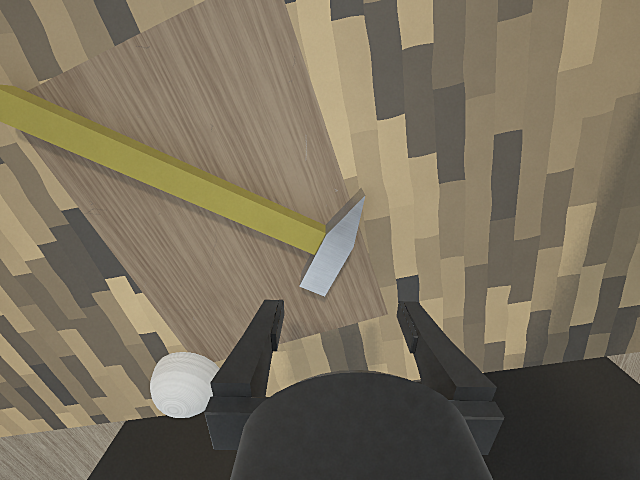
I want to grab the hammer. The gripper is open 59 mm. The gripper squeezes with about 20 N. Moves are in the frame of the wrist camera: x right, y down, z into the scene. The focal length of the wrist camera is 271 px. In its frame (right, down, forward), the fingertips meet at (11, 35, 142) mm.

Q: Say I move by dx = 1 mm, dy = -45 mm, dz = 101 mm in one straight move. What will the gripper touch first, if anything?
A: The hammer

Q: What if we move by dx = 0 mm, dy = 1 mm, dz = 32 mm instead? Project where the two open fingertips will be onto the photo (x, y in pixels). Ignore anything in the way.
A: (290, 296) and (383, 298)

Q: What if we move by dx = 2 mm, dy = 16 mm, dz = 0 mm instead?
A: (288, 338) and (401, 340)

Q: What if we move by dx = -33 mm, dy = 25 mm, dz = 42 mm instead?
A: (243, 328) and (331, 330)

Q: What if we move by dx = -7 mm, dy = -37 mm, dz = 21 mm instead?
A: (277, 236) and (375, 237)
